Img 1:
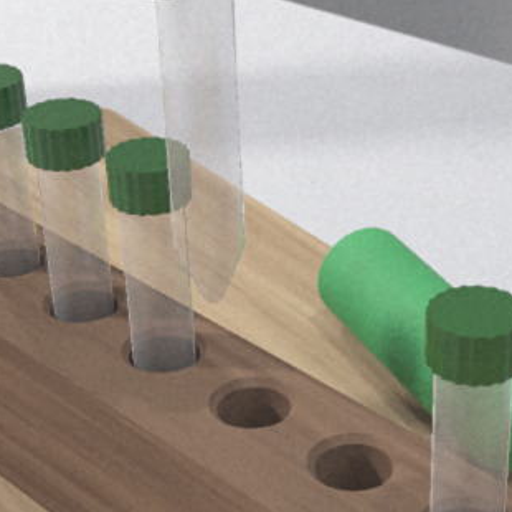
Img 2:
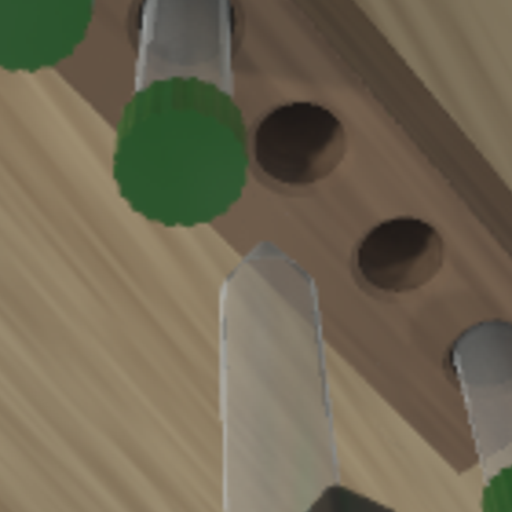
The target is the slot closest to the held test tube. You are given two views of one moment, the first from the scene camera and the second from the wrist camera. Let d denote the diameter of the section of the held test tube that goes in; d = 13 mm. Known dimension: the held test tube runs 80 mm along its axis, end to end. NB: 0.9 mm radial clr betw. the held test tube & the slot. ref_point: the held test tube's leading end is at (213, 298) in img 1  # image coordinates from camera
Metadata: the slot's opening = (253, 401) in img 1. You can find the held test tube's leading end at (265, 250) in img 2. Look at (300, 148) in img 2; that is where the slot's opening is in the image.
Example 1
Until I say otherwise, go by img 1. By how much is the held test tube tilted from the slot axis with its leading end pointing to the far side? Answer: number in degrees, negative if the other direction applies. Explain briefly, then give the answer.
If it were straight, the held test tube would be seen about 59° from end-on
It's seen about 59° from end-on
Its back end leans 59 - 59 = 0°
Final answer: 0
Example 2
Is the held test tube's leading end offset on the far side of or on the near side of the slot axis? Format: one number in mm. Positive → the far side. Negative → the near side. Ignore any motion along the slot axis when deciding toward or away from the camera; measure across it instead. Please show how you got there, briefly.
Img 1: leading end at (213, 298), slot at (253, 401)
Img 2: leading end at (265, 250), slot at (300, 148)
Let g be the gap along the axis, d the offset away from img 1's camera, and s the offset to the right in img 1
s ≈ -6.5 mm
In img 1 it looks 19.5 mm out along the axis: 0.82 g + 0.57 d + 0.01 s = 19.5
In img 2 it looks 13.6 mm out along the axis: 0.48 g - 0.87 d + 0.13 s = 13.6
Solving: g = 25.6 mm, d = -2.5 mm
Final answer: -2.5
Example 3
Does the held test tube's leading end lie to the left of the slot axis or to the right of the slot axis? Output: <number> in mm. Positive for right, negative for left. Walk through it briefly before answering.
Leading end at (213, 298), slot at (253, 401)
Gap along the axis ≈ 25.6 mm
Pushed straight in, it lands at (220, 411)
Its miss has a component of 33.4 px left
Scale that way ≈ 5.13 px/mm
Offset = 33.4 / 5.13 = 6.5 mm
Final answer: -6.5
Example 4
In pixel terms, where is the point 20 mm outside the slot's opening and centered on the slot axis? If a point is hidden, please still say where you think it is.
(249, 315)
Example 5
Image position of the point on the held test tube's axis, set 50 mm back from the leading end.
(197, 43)
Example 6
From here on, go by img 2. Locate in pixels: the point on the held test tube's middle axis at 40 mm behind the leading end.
(278, 437)
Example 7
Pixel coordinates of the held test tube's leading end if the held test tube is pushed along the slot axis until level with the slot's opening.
(258, 163)
